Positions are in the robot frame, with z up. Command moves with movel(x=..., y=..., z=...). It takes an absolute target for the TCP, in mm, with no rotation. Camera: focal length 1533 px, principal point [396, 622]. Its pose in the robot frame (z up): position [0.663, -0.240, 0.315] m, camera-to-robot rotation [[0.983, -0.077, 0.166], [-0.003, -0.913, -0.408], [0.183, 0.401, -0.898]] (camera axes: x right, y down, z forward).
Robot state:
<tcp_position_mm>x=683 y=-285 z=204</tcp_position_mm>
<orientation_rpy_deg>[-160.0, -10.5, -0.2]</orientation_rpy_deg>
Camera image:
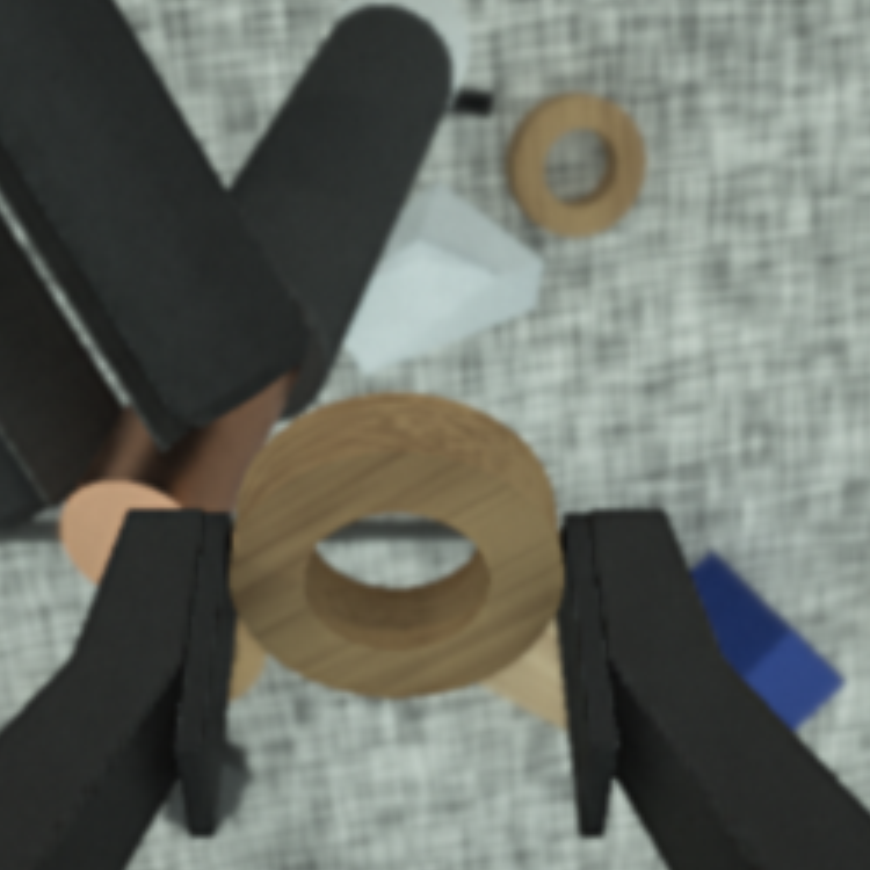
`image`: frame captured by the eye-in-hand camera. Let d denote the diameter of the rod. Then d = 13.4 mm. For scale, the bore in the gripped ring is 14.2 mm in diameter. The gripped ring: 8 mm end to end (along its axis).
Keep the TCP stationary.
movel(x=683, y=-285, z=204)
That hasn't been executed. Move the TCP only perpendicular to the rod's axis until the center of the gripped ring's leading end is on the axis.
movel(x=661, y=-291, z=193)
